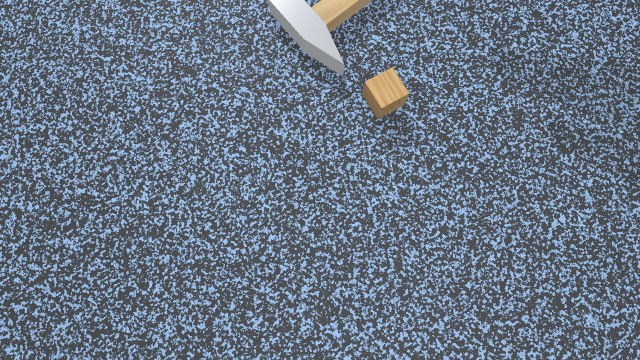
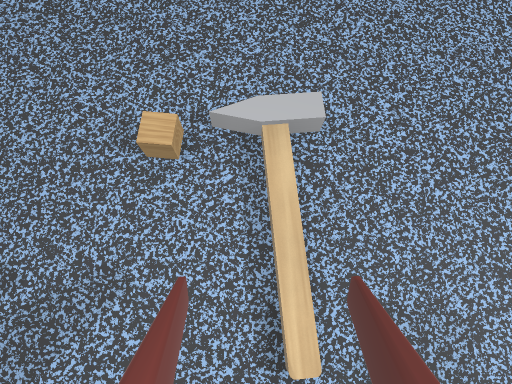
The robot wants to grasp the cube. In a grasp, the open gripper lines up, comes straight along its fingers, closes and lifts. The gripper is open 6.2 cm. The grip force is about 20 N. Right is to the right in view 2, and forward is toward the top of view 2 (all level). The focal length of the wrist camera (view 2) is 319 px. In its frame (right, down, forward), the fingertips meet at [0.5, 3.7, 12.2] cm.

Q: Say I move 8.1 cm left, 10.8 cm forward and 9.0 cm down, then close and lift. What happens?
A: It's held firmly, and lifts cleanly.

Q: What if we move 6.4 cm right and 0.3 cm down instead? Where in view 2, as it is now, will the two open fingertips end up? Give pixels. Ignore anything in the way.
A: [352, 289] and [506, 288]

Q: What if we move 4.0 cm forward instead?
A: [193, 190] and [340, 190]

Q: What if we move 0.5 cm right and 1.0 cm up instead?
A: [195, 289] and [370, 288]

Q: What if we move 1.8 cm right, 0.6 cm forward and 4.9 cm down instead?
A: [239, 277] and [354, 277]
